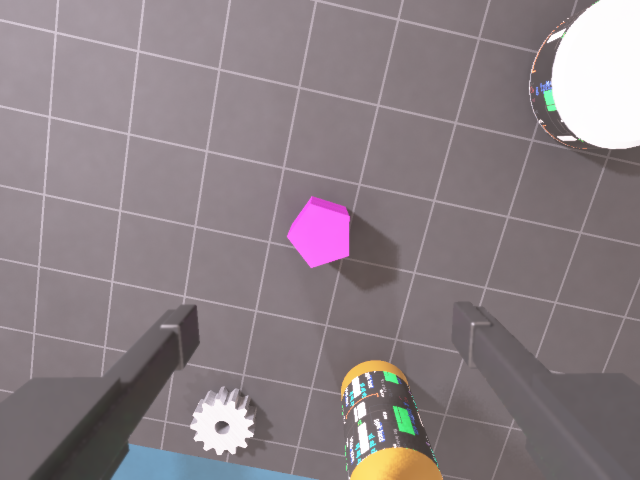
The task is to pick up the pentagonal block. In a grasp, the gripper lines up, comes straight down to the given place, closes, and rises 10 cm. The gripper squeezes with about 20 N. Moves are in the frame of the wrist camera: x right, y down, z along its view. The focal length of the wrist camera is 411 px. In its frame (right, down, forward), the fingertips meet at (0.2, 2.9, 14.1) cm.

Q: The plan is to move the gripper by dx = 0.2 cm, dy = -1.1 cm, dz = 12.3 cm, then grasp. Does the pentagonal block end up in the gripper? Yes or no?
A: No
